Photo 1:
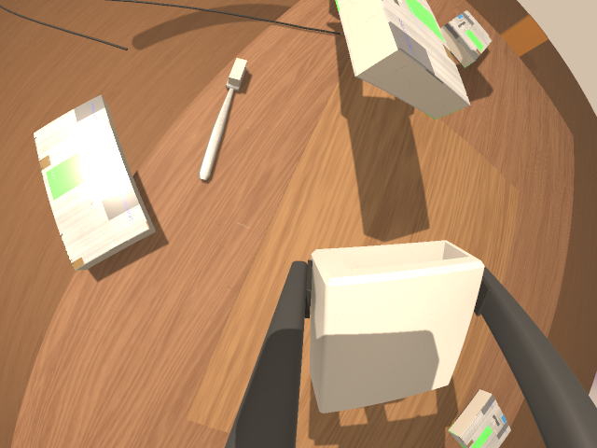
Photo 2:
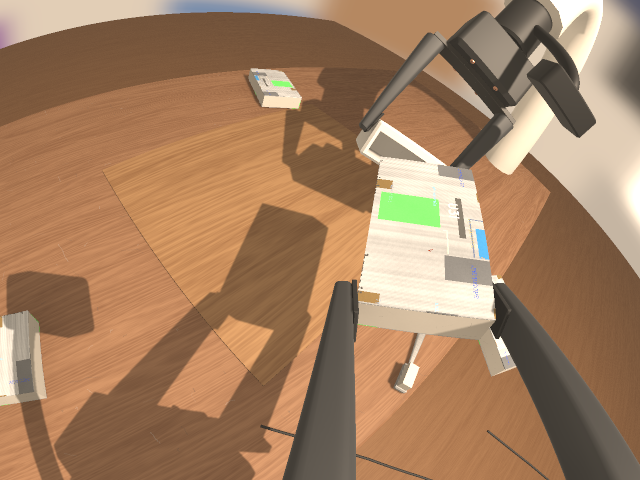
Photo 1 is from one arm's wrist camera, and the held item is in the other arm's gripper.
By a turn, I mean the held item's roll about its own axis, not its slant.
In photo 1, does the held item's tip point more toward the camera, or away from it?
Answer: Toward
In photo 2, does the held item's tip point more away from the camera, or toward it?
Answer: Away
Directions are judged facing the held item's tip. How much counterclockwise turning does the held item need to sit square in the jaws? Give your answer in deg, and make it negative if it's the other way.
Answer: 2
